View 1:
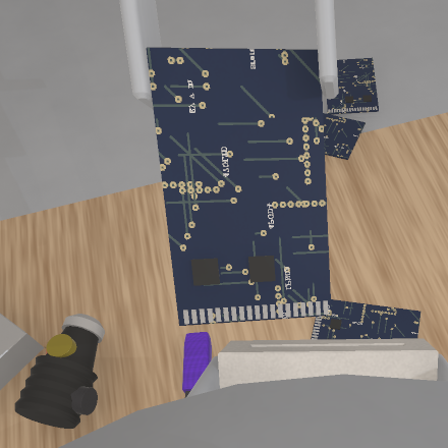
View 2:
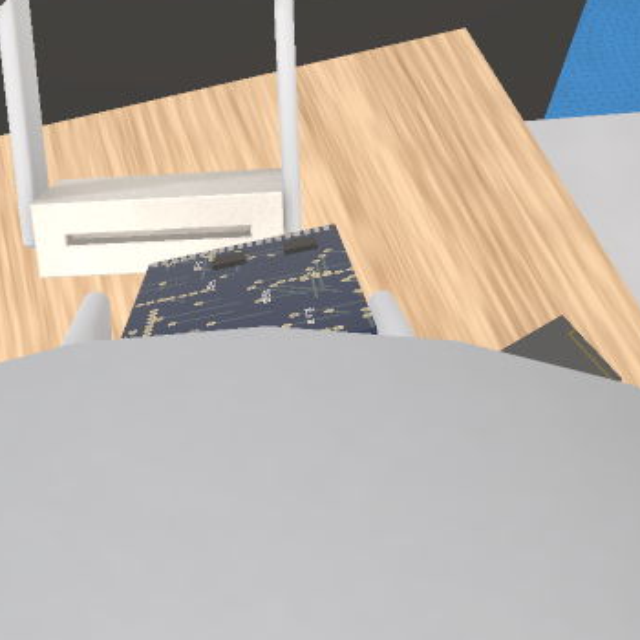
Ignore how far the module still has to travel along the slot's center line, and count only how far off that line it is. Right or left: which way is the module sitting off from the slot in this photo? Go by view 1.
left
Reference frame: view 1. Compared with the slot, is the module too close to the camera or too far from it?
Too far
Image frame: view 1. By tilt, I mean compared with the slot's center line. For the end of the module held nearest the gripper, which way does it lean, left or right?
left
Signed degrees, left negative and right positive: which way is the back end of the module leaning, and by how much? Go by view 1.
-2°
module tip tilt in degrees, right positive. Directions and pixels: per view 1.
2
